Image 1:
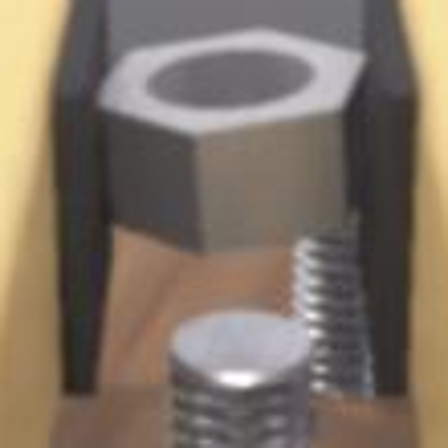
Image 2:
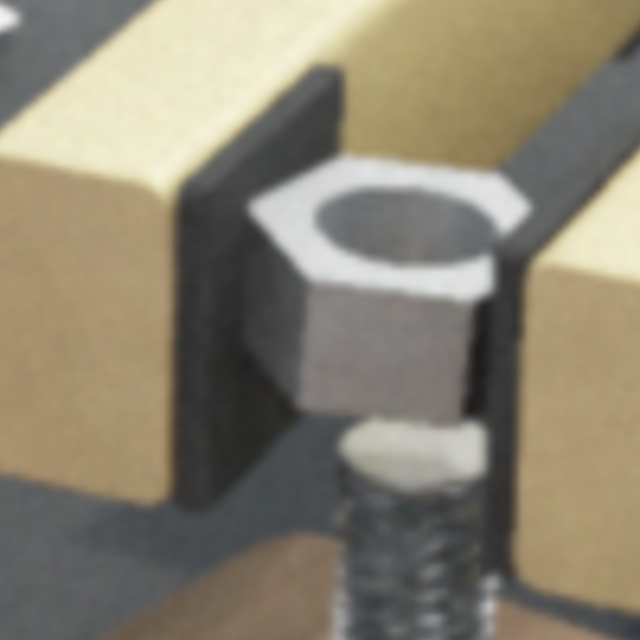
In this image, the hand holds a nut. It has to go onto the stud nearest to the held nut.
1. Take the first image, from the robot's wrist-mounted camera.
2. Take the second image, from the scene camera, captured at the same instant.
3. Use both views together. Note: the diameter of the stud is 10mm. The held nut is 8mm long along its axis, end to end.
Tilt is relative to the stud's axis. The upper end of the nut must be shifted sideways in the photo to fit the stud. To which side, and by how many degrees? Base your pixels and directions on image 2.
Left, 4°
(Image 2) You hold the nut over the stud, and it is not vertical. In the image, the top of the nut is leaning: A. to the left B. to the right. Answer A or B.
B
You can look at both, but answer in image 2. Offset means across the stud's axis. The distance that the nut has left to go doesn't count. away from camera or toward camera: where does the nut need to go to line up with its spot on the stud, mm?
away from camera, 4.6 mm
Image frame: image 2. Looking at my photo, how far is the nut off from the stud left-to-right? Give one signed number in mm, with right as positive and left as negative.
-1.7 mm
